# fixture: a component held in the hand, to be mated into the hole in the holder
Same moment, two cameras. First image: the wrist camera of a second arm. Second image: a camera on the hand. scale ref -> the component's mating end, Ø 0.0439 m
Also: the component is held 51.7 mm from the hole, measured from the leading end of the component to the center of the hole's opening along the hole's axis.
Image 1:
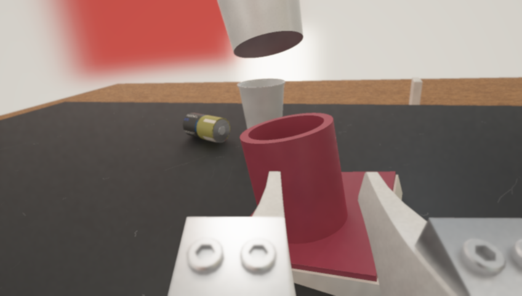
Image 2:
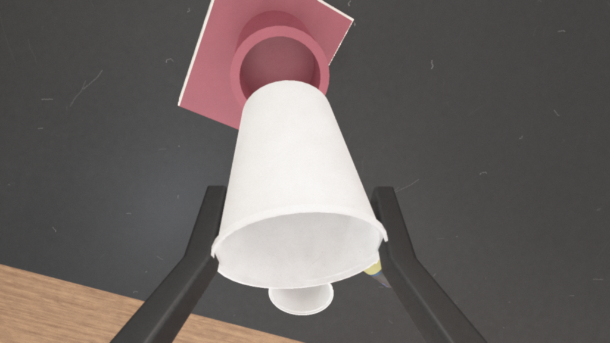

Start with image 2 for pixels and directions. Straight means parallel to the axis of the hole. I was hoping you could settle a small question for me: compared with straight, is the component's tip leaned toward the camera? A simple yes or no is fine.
Yes
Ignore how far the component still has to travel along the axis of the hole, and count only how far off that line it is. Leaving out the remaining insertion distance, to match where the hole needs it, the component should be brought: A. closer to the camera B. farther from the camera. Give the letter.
A
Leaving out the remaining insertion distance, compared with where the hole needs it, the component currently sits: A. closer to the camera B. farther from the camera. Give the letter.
B
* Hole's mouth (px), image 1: (285, 126)
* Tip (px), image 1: (268, 45)
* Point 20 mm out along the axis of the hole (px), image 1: (279, 96)
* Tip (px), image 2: (287, 118)
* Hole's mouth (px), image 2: (280, 79)
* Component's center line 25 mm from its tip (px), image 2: (290, 155)
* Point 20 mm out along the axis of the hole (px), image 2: (282, 90)
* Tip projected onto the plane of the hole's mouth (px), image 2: (281, 84)
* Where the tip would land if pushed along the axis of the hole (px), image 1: (284, 125)
